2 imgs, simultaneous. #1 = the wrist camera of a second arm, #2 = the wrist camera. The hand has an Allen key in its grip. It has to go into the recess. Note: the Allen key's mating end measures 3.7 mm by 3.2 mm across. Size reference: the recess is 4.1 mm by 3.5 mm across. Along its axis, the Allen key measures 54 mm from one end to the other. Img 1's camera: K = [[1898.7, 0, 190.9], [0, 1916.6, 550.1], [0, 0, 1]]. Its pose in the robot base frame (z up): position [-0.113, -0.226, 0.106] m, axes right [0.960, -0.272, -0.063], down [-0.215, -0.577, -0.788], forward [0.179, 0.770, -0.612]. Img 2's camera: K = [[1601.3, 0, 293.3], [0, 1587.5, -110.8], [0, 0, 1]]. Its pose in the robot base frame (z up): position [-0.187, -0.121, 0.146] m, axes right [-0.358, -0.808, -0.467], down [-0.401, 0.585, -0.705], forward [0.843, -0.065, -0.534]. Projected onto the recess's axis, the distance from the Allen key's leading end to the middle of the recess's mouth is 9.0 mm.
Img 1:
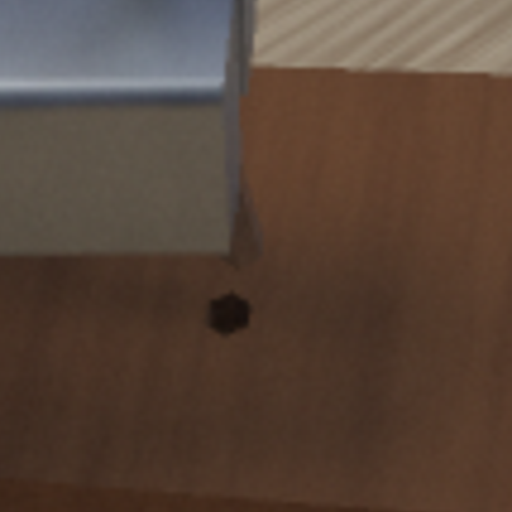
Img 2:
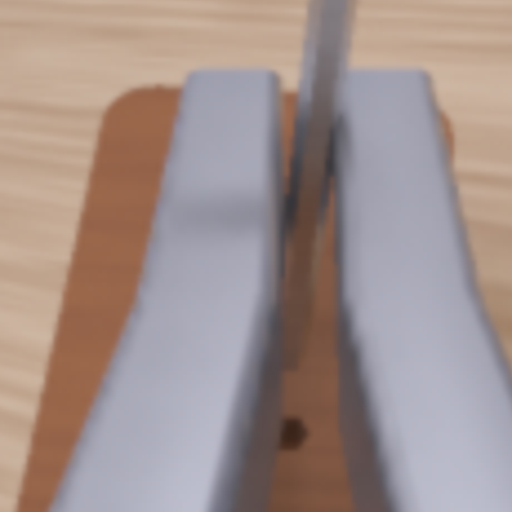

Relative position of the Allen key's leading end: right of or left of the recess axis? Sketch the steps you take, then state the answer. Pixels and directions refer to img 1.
Tip at (242,249), recess at (227,314)
Gap along the axis ≈ 9.0 mm
Pushed straight in, it lands at (257,314)
Its miss has a component of 28.2 px right
Scale that way ≈ 12.64 px/mm
Offset = 28.2 / 12.64 = 2.2 mm
Answer: right
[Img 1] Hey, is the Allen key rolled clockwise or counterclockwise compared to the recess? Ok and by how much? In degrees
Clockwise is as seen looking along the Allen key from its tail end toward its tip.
Unclear from this view: somewhere between 2° clockwise and 26° counterclockwise. I'd look again from closer, or from another side.
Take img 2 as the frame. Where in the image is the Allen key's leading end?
(287,357)
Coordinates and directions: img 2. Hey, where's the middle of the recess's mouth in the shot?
(288,433)
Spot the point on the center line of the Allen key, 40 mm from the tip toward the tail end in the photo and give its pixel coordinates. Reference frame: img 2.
(325,59)
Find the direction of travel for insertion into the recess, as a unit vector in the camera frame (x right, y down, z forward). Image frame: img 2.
[0.02, 0.77, 0.63]
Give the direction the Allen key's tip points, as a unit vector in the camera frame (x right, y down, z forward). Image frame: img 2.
[-0.08, 0.76, 0.64]
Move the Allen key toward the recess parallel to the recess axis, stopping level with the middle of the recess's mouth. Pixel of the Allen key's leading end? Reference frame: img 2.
(288,411)
